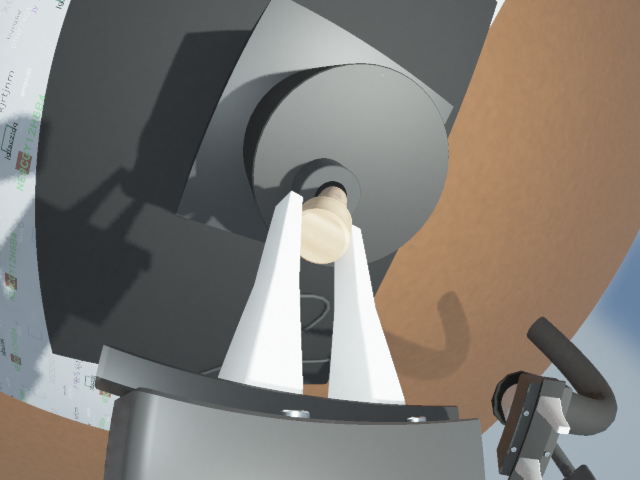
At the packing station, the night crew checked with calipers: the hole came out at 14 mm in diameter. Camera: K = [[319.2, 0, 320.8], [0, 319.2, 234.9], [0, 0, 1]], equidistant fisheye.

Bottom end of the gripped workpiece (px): [333, 199]
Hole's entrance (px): [330, 197]
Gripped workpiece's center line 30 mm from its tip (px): [320, 232]
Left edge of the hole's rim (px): [314, 199]
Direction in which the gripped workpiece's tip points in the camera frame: [0.17, -0.44, 0.88]
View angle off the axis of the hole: 28 degrees
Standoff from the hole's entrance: 2.7 mm
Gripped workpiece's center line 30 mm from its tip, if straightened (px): [364, 232]
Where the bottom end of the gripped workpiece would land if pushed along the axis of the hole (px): [330, 197]
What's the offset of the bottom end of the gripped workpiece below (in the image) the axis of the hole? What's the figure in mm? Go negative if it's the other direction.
0.0
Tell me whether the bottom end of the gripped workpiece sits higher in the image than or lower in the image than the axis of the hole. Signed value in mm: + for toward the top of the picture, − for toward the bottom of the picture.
0.0
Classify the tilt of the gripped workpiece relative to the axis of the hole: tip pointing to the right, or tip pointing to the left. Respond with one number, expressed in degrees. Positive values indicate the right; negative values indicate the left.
27
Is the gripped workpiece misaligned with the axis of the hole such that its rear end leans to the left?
Yes
